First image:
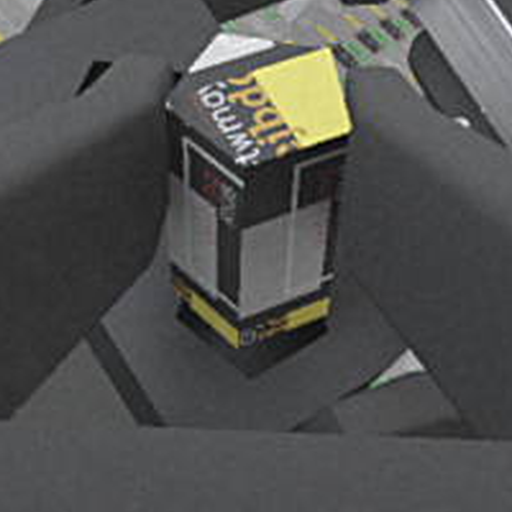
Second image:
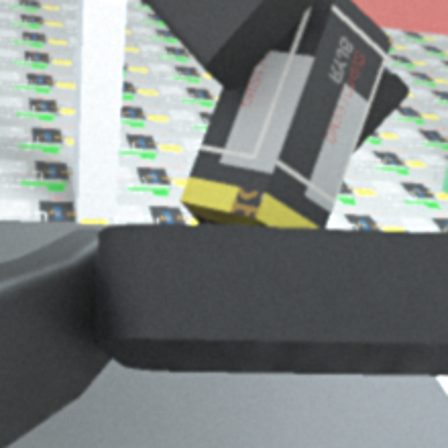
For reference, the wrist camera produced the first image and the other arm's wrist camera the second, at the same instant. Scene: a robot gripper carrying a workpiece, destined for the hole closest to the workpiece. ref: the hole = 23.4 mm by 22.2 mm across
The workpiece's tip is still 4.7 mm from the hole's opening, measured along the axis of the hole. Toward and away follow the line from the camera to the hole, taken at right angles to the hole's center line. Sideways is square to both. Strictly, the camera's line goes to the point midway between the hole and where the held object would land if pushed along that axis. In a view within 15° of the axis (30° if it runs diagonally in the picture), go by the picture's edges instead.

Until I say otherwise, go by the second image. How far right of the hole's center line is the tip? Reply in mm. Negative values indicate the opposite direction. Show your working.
Tip at [246, 232], hole at [234, 260]
Gap along the axis ≈ 4.7 mm
Pushed straight in, it lands at [246, 260]
Its miss has a component of 11.7 px right
Scale that way ≈ 6.27 px/mm
Offset = 11.7 / 6.27 = 1.9 mm
=> 1.9

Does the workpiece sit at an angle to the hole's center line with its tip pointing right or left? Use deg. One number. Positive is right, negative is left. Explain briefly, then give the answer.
Tip at [246, 232]
30 mm back along its center line: [307, 65]
If it were straight, that would be at [249, 54]
The difference has a component of 57.7 px right
At about 6.08 px/mm, that's 57.7 / 6.08 = 9.5 mm
Its tail end leans asin(9.5 / 30) = 18° that way, so its tip points left
=> -18

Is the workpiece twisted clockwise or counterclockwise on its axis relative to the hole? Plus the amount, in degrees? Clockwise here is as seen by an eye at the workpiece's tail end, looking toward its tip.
Clockwise, 10 deg
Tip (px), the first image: [253, 280]
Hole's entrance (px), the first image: [253, 301]
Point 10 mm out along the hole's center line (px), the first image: [267, 278]
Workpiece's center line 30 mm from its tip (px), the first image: [259, 141]
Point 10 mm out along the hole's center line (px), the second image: [235, 199]
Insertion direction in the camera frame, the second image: [0.00, 0.99, -0.11]
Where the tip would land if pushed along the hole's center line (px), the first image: [247, 291]

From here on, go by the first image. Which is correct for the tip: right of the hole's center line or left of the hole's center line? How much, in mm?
Left, 1.6 mm

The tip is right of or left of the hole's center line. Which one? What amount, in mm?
Left, 1.6 mm

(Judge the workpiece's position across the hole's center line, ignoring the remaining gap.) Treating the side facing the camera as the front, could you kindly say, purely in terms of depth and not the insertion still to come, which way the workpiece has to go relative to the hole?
Toward the front

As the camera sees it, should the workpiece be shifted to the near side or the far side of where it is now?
the near side

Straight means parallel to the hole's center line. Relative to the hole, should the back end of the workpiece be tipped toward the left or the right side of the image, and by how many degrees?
Toward the right side, 16 degrees
